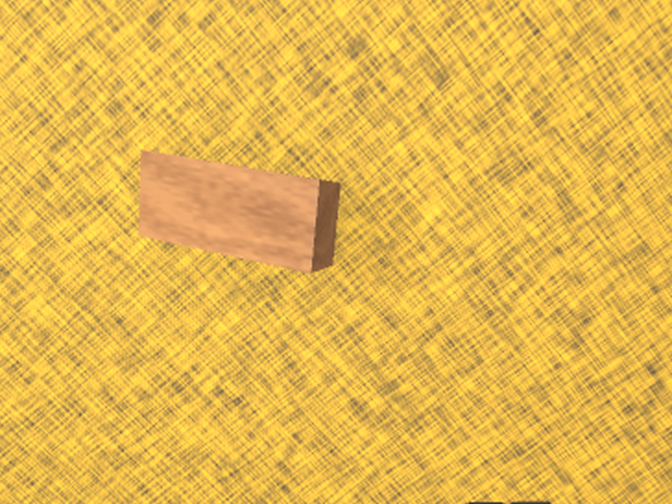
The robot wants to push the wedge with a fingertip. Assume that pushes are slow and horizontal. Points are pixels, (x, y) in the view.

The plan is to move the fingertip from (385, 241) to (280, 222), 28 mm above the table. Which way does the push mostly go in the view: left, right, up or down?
left

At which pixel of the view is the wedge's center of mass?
(258, 214)

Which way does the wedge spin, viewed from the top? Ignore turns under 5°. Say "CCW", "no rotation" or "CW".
no rotation
